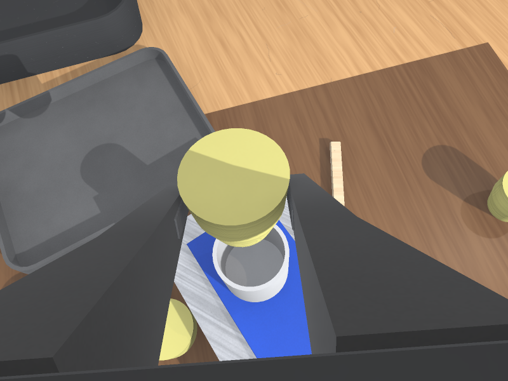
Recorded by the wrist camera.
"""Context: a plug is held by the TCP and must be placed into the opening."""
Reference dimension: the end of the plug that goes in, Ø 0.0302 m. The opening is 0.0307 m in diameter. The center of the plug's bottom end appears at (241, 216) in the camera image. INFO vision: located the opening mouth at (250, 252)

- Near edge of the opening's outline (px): (260, 285)
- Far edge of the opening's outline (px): (241, 221)
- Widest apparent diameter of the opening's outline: 69 px
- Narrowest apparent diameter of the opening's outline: 66 px
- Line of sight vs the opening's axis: 16°
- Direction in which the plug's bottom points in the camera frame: [0.03, 0.48, 0.88]
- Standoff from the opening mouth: 40.9 mm
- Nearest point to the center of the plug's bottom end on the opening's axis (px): (241, 221)
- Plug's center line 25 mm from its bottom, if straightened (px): (233, 186)
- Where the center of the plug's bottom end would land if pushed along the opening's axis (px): (250, 248)
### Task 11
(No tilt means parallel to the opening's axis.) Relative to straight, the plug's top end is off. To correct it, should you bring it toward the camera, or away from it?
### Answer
toward
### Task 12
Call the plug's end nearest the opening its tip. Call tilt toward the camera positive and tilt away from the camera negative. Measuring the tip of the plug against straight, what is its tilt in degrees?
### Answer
+4°
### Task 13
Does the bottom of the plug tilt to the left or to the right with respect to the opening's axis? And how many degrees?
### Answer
Left, 2°
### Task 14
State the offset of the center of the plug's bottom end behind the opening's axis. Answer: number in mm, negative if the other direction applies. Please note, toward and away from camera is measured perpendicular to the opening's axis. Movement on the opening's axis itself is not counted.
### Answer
1.8
